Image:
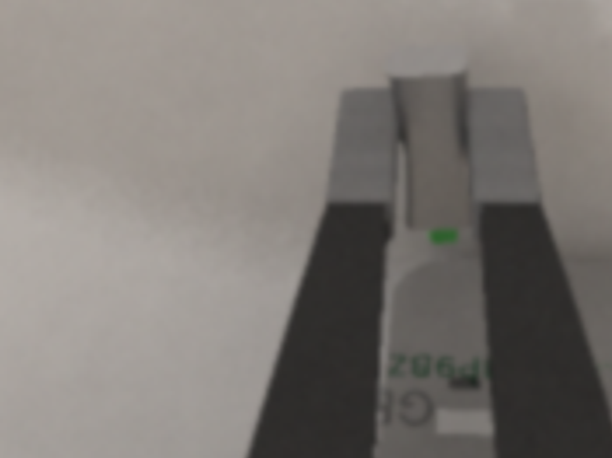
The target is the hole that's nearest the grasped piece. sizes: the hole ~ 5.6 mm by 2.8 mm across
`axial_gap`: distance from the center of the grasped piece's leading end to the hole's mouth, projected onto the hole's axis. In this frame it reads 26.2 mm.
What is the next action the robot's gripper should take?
Swing the grasped piece's tail end 4° to the right and 2° away from the viewer, pivoting on its tip. Shift the grasped piece 4 mm to the right and 6 mm toward the viewer. Then push it straight in.
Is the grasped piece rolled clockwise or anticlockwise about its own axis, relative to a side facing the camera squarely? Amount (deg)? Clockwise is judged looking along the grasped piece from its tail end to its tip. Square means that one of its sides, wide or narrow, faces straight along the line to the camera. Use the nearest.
Hard to tell from this view: probably between 31° clockwise and 7° anticlockwise. I'd look again from closer, or from another side.
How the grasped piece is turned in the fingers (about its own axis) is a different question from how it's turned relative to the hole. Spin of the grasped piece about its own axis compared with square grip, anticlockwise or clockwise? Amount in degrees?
Hard to tell from this view: probably between 26° clockwise and 13° anticlockwise. A closer look or another angle would help.
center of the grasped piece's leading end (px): [443, 240]
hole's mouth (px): [465, 382]
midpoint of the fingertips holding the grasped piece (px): [432, 108]
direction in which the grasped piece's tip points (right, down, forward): [0.09, 0.88, 0.47]
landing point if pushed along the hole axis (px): [444, 355]
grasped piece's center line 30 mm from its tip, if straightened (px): [443, 87]
